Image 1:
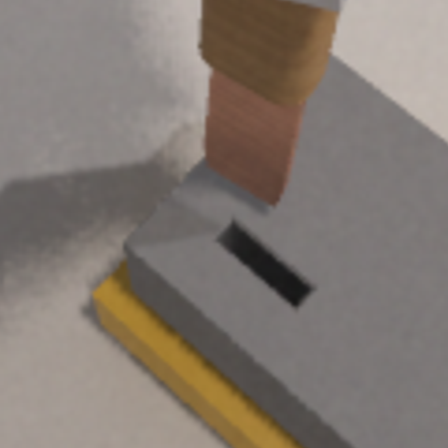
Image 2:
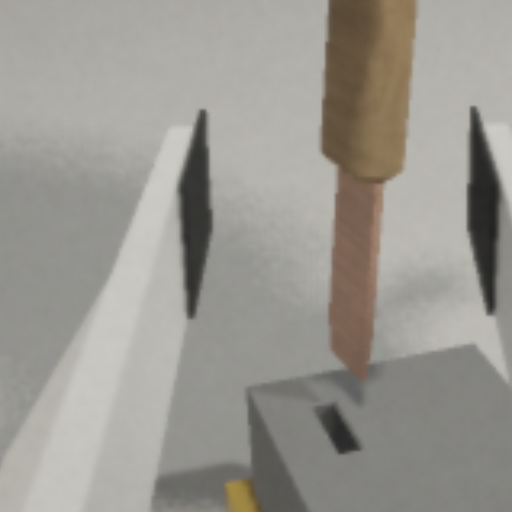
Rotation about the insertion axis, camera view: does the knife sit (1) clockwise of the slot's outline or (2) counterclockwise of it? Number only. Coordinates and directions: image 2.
2

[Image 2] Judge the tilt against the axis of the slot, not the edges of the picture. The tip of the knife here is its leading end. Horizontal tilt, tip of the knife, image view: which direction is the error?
Left

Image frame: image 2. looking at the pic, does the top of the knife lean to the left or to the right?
right

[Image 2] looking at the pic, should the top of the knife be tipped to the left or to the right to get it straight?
left

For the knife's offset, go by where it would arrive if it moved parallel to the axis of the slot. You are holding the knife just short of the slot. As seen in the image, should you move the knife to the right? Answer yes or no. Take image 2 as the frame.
No

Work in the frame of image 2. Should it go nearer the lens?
Yes
